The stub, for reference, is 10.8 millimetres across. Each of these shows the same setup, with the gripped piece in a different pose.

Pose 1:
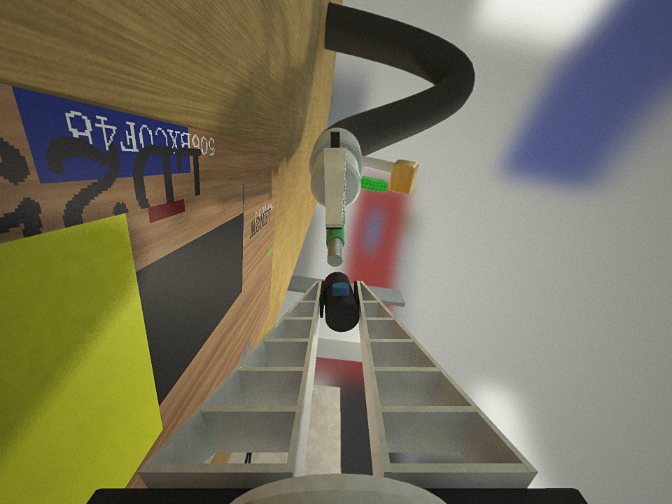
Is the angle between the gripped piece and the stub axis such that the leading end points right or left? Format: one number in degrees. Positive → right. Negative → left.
-5

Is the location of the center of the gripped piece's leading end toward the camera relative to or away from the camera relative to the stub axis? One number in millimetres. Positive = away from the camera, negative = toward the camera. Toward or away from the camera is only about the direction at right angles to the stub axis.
2

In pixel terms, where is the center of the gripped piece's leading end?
(336, 283)

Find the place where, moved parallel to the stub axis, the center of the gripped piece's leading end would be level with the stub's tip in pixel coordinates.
(337, 262)

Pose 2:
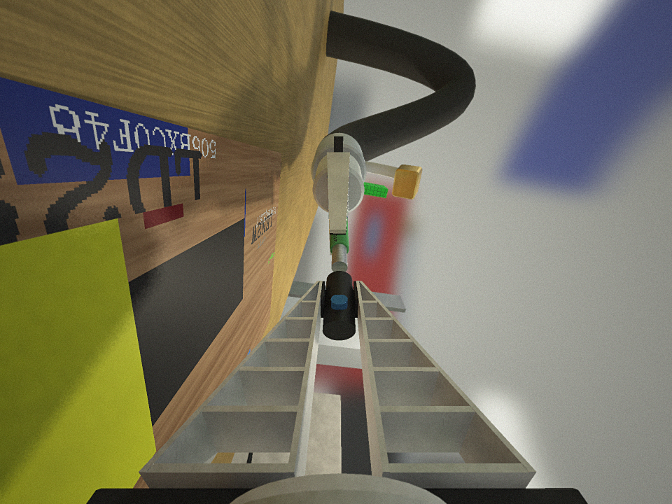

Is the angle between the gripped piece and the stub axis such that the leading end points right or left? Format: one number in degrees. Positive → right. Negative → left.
0

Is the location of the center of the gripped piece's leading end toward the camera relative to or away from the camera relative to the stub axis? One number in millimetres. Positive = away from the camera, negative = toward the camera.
0

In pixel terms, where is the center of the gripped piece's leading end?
(339, 280)

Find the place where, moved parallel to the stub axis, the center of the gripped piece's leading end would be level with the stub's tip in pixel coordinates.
(339, 267)

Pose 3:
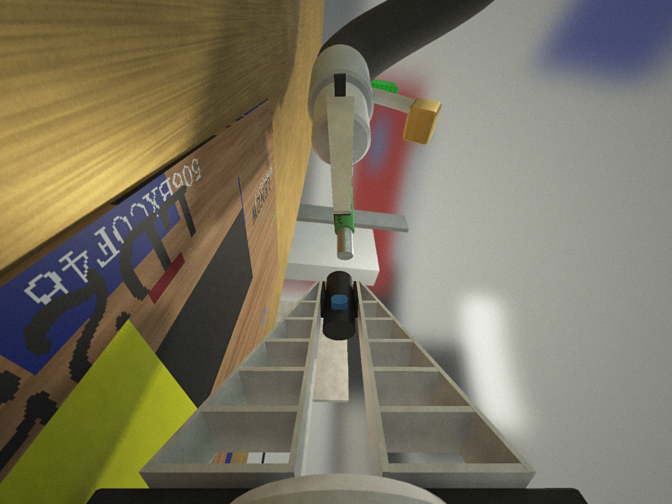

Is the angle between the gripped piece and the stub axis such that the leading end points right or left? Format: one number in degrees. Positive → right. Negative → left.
0

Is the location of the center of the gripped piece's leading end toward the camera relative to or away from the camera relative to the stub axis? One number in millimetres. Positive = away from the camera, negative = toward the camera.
0

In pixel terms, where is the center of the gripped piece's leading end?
(339, 280)

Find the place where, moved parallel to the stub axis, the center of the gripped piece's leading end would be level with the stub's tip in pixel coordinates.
(339, 256)

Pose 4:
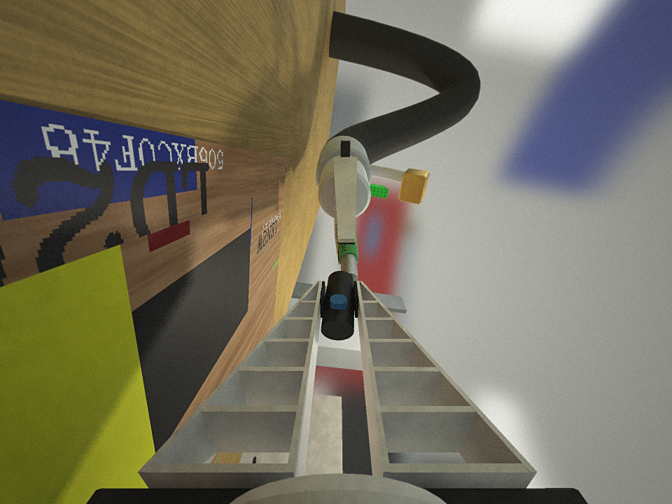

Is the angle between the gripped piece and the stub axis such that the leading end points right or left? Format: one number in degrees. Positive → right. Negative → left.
3

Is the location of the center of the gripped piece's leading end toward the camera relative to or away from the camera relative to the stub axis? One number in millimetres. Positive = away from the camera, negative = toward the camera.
-2

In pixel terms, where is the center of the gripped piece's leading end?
(340, 280)

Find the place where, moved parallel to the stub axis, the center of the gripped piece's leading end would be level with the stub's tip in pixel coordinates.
(340, 277)

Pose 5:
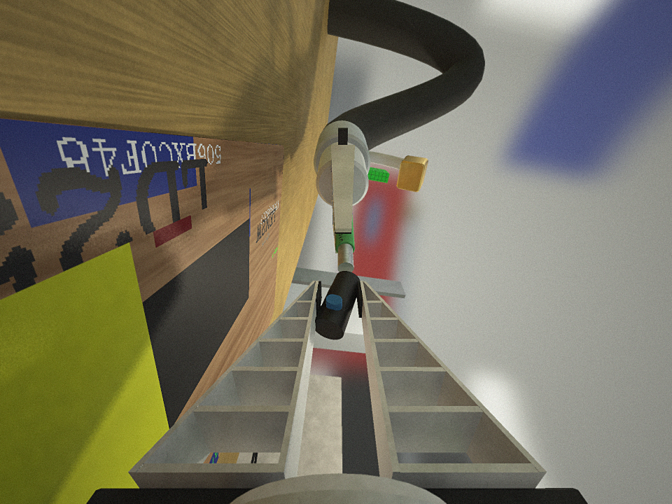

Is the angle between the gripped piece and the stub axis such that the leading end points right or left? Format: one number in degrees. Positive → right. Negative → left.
17

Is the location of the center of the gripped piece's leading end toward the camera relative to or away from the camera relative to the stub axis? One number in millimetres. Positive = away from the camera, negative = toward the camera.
-1

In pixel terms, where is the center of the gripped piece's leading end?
(348, 280)

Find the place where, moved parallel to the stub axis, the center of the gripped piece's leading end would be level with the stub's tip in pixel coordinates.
(347, 267)

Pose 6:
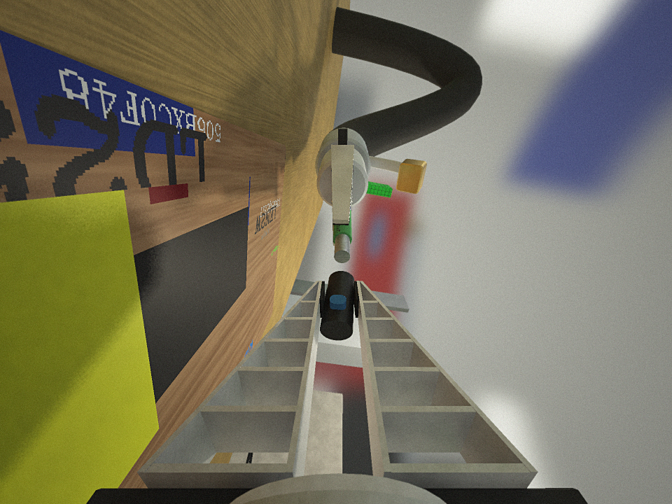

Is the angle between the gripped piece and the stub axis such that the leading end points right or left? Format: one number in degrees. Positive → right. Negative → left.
3

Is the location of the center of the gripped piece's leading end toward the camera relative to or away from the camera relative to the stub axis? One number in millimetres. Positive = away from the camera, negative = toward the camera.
6

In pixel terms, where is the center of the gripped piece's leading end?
(341, 280)

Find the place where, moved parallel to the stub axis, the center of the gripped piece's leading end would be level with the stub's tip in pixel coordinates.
(341, 263)

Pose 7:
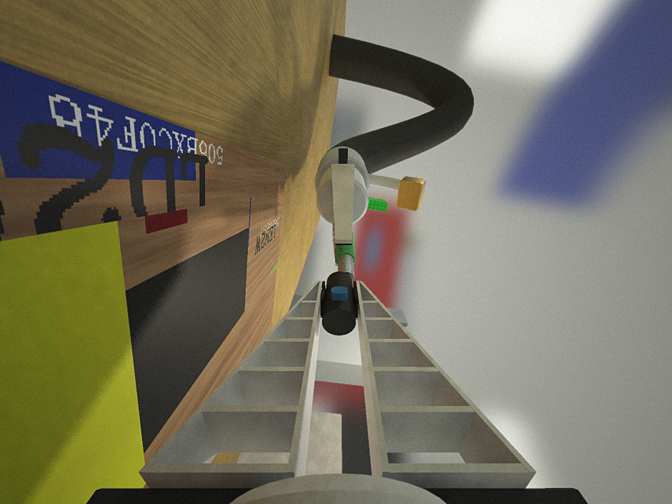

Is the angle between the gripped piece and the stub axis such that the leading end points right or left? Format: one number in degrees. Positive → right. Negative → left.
0

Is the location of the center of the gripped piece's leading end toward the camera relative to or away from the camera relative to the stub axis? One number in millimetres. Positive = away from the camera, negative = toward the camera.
0

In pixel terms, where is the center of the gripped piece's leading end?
(339, 282)

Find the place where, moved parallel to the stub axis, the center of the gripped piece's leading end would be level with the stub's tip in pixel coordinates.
(339, 278)

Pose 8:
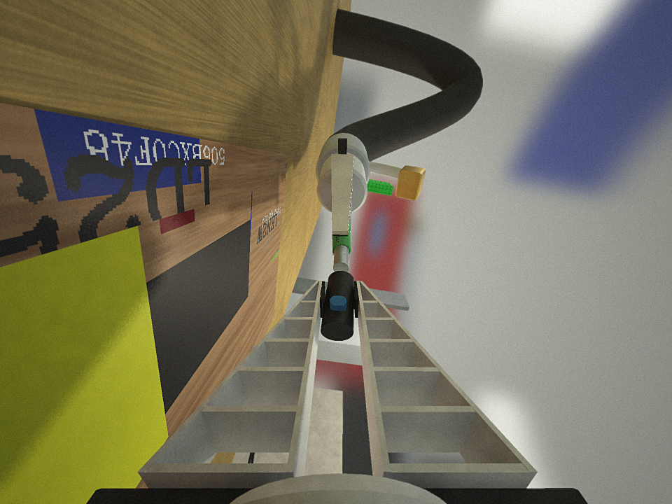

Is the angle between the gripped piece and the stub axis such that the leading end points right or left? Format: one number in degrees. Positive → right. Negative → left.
2

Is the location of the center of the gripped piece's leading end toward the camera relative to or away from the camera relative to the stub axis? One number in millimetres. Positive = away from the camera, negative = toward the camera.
-5

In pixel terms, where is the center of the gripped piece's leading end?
(341, 279)

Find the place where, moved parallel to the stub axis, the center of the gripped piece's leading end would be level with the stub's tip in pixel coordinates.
(341, 263)
